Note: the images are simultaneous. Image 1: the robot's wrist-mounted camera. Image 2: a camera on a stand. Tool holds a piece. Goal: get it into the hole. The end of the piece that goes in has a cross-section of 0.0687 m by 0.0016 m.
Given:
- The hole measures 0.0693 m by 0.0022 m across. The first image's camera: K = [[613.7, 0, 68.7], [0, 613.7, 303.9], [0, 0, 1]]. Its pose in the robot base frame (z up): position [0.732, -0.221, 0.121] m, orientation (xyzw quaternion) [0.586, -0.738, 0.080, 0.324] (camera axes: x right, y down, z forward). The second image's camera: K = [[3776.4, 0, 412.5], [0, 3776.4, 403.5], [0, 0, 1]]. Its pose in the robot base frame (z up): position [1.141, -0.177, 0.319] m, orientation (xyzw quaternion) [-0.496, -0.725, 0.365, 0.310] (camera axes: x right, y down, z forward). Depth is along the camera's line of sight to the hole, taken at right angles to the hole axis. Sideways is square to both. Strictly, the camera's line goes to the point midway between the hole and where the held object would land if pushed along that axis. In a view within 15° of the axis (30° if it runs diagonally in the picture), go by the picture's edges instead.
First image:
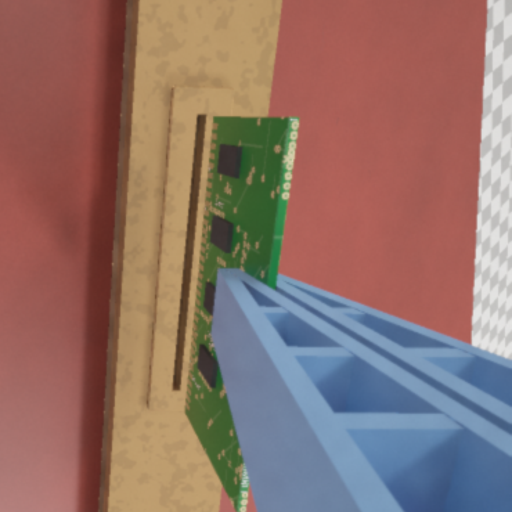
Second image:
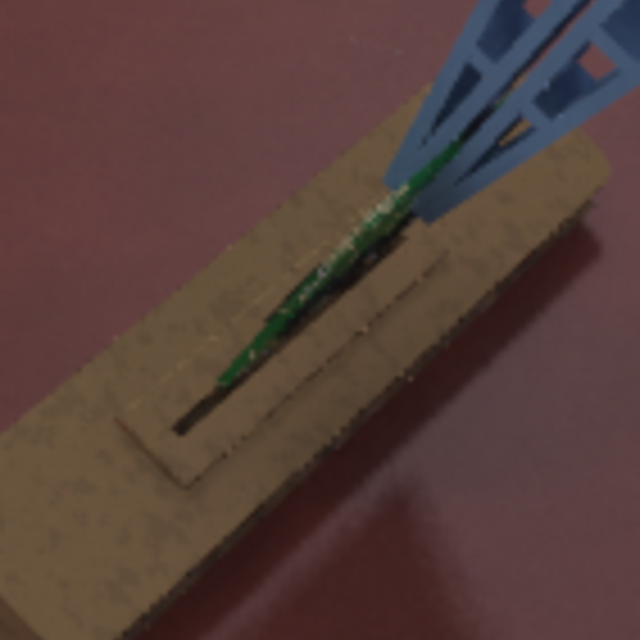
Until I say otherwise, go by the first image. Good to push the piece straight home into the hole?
Yes. It's lined up and straight, so slide it straight in.
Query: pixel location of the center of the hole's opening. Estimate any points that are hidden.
(188, 261)
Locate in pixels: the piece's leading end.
(201, 274)
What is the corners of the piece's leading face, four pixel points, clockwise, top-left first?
(212, 122), (219, 123), (191, 406), (184, 406)
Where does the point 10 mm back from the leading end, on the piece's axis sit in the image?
(213, 286)
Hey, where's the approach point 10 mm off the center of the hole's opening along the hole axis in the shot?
(198, 272)
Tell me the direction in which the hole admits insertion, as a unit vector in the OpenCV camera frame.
[-0.06, -0.30, 0.95]
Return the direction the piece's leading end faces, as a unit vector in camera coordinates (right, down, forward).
[-0.06, -0.29, 0.95]
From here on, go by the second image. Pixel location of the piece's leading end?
(336, 283)
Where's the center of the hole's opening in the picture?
(294, 329)
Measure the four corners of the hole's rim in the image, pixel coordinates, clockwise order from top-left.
(172, 425), (395, 231), (405, 241), (183, 436)
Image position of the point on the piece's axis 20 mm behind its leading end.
(407, 205)
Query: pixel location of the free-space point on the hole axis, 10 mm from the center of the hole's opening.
(328, 291)
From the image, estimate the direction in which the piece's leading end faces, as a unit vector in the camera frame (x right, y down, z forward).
[-0.53, 0.54, 0.65]
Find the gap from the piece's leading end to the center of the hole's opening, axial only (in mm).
12.0 mm
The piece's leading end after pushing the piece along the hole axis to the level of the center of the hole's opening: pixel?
(294, 328)
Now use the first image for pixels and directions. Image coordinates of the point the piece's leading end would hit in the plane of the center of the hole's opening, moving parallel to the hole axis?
(188, 262)
